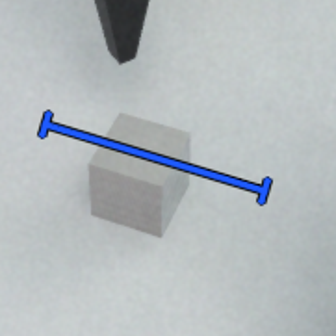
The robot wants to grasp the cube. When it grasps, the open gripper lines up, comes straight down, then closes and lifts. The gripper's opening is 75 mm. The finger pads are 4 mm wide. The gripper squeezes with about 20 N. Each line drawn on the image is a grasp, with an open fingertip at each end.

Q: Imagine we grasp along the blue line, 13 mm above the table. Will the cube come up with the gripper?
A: Yes
